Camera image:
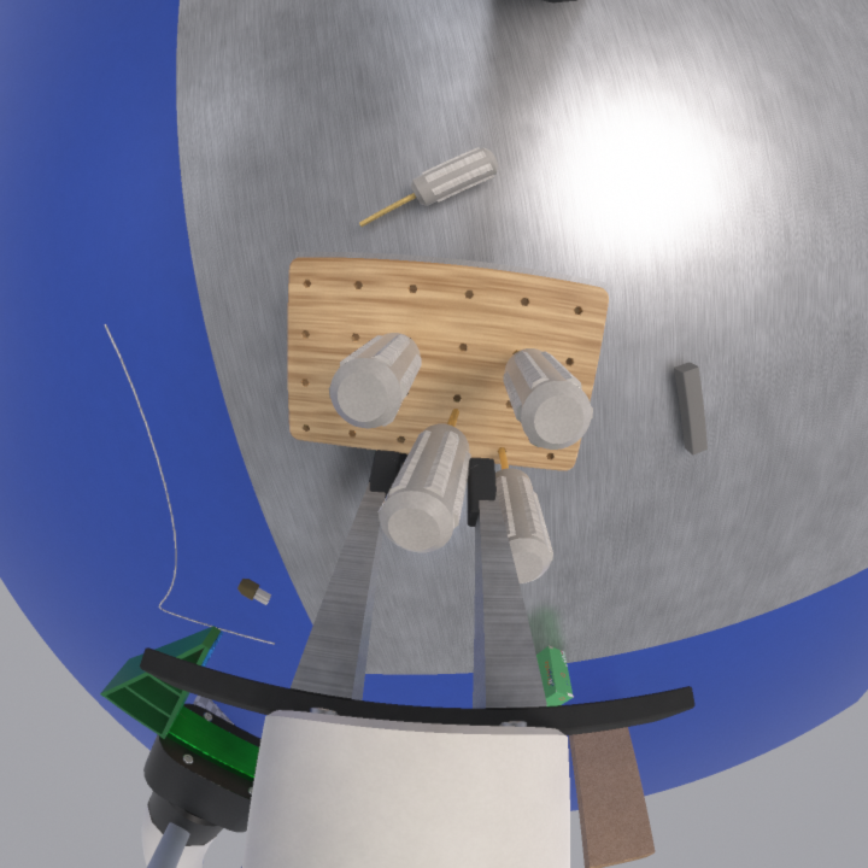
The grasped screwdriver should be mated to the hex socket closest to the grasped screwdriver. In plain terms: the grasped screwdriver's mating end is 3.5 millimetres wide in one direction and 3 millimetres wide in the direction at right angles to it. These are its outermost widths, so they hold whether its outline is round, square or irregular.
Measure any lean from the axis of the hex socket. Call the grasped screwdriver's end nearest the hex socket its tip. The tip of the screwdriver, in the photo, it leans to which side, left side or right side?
right
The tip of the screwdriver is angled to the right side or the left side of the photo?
It is angled to the right side.
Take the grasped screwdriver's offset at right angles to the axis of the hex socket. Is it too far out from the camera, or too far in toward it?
Too far out from the camera, 3.1 mm.
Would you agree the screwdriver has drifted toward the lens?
No
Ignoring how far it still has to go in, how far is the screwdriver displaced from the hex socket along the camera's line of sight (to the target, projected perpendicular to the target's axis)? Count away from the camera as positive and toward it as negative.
+3.1 mm
